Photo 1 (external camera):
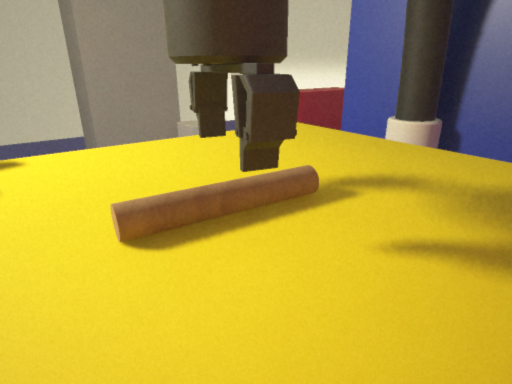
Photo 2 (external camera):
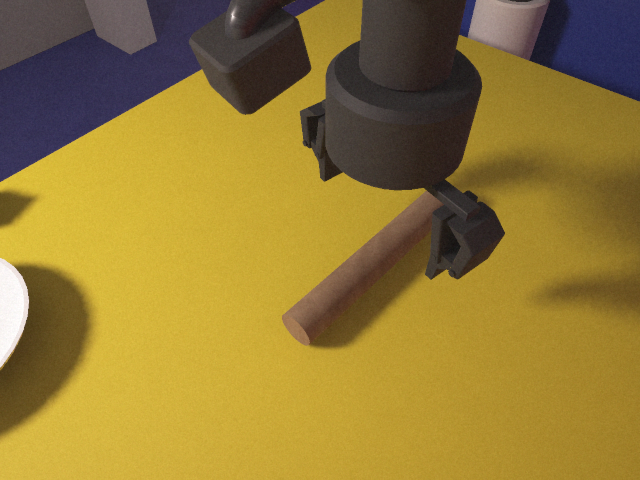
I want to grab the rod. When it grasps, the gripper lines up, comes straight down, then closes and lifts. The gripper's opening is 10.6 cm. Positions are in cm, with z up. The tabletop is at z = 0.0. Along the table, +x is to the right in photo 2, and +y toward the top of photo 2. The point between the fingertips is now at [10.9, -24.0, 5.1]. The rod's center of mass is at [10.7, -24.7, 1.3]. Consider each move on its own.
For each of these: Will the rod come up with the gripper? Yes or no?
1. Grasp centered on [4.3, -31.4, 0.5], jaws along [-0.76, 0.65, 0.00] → Yes
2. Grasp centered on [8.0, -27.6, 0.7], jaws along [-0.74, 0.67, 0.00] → Yes
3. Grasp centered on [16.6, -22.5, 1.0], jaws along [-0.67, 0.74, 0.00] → Yes
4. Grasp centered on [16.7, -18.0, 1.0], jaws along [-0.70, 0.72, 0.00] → Yes
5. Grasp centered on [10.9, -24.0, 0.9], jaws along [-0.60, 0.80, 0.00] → Yes
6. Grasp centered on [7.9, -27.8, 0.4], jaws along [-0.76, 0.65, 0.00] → Yes
